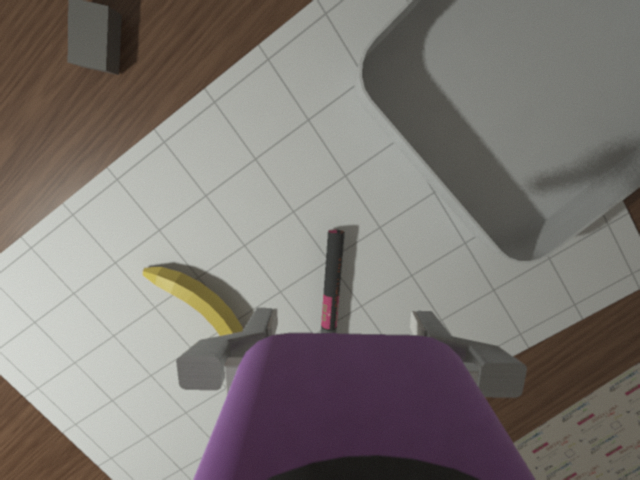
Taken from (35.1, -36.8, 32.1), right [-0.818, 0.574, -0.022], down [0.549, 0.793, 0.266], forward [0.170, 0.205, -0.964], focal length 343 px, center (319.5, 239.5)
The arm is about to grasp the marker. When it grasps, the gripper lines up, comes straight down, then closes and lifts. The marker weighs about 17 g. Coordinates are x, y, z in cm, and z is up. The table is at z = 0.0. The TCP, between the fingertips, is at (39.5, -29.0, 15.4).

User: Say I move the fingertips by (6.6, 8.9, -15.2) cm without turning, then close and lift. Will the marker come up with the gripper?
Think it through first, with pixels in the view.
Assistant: Open fingertips: (298, 342) and (366, 343)
Their height above the table: 0.2 cm
Way in: clear.
The fingers overlap it by 1.4 cm from their tips.
Width at the pads: 1.5 cm
Once gripped, the pads press on it head-on.
Weight: about 17 g
Center of mass: (330, 300), 5.2 cm horizontally from the middle of where it's gripped
The pads can hold that.
Answer: Yes

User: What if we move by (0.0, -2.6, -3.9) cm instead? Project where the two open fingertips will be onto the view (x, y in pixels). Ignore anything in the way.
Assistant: (261, 255) and (373, 257)

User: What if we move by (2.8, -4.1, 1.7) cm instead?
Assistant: (175, 299) and (323, 302)

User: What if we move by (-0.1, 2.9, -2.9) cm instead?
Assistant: (312, 327) and (424, 330)

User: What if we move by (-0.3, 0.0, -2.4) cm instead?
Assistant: (287, 293) and (405, 296)
